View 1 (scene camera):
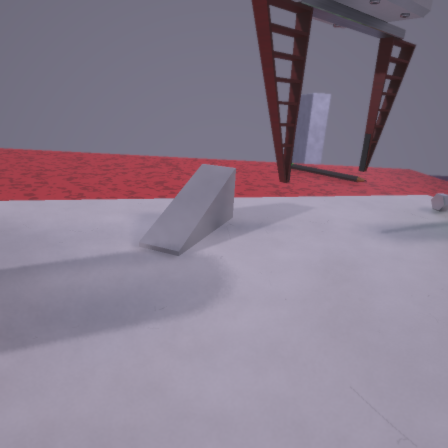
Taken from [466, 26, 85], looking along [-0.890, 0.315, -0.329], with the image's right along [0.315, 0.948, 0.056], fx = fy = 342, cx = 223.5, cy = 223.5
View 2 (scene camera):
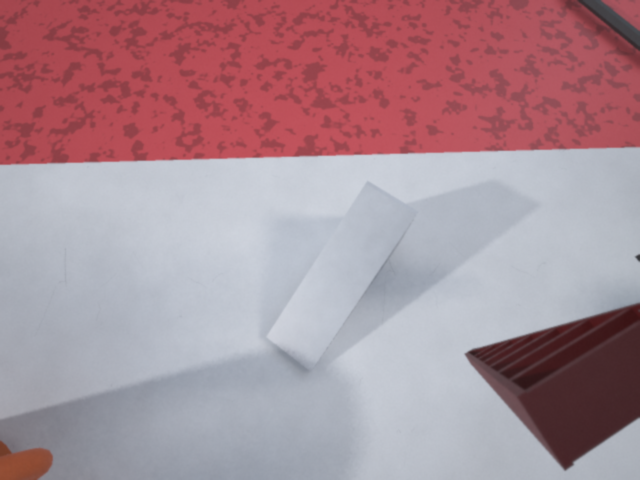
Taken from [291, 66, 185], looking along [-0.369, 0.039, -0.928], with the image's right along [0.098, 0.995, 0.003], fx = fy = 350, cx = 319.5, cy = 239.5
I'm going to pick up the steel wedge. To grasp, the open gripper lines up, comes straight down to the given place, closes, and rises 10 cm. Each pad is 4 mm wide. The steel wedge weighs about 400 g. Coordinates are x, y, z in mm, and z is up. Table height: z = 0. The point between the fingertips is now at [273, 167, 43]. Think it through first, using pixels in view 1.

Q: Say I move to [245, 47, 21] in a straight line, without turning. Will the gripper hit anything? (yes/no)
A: Path of the gripper's tip: [328, 175] to [142, 202]
Height above the table: 43 mm to 21 mm
After 100 mm, a finger hits the steel wedge at [229, 176].
Answer: yes
